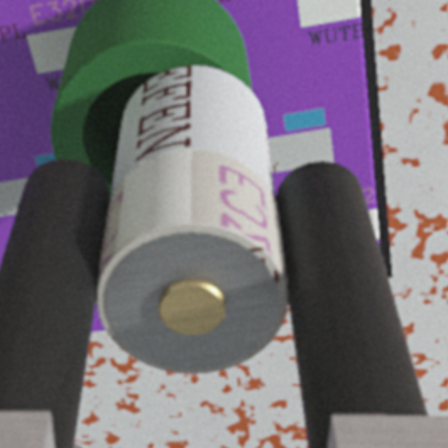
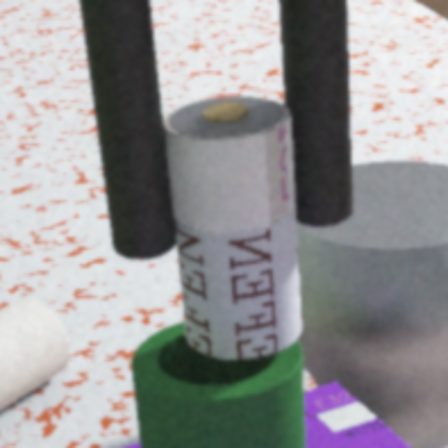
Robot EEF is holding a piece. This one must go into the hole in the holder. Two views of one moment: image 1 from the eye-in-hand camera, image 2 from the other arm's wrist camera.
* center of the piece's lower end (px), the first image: (193, 131)
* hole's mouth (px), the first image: (154, 138)
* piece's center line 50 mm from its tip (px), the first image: (192, 304)
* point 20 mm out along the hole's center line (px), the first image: (151, 195)
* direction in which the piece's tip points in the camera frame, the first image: [0.01, -0.55, 0.84]
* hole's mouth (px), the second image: (216, 355)
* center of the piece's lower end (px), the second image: (243, 331)
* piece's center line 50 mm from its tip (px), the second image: (226, 115)
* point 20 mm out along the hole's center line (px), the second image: (210, 273)
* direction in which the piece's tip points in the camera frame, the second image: [0.07, 0.83, 0.55]
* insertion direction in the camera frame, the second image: [0.06, 0.83, 0.55]
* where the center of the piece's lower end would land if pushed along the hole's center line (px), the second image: (244, 343)
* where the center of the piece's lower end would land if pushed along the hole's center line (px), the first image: (193, 124)
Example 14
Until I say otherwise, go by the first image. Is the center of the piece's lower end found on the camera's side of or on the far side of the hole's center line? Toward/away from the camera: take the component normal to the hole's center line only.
camera's side
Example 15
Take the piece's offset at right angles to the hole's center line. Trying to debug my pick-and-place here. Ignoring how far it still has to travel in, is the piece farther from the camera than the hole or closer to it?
Closer
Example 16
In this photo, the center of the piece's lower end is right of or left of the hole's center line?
right
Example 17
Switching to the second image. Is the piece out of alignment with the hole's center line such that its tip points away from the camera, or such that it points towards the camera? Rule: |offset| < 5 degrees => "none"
none
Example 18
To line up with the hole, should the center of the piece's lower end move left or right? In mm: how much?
left, 6.4 mm
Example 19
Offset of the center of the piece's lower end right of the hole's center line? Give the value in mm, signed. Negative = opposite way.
6.4
